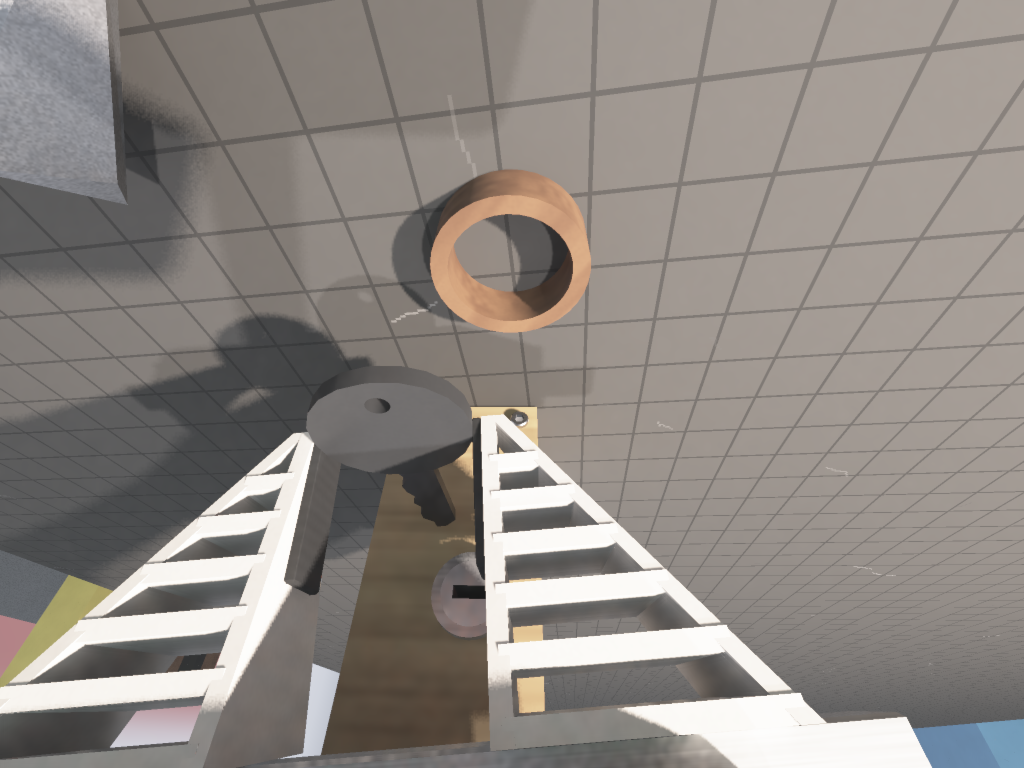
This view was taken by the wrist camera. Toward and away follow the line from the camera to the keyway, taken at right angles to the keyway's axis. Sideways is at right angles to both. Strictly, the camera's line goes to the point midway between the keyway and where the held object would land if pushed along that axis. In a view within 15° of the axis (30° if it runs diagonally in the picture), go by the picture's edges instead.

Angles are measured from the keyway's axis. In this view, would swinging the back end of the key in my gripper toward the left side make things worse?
Yes
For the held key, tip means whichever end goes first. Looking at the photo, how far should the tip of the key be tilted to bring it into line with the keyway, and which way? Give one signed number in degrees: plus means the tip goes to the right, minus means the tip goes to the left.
-3°
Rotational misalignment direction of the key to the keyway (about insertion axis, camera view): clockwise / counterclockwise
counterclockwise
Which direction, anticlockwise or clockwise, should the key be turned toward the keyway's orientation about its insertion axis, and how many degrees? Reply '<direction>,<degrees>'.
clockwise,6
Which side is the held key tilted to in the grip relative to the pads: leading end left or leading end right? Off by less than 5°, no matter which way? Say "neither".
neither
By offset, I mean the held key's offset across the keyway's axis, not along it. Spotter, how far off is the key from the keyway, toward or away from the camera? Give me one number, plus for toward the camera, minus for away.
-17.6 mm
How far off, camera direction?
17.6 mm too far from the camera.
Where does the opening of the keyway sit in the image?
(470, 592)
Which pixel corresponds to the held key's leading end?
(442, 521)
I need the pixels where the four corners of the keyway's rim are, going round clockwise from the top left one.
(453, 584), (489, 585), (488, 599), (451, 598)
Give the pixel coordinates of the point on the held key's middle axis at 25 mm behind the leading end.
(417, 472)
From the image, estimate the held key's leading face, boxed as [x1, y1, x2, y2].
[437, 516, 446, 526]
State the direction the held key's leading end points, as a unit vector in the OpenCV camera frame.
[0.10, 0.64, 0.76]
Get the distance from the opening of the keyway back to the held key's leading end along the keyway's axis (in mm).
2.2
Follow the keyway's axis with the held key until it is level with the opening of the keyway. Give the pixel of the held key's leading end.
(443, 524)
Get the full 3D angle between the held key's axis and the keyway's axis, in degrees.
3
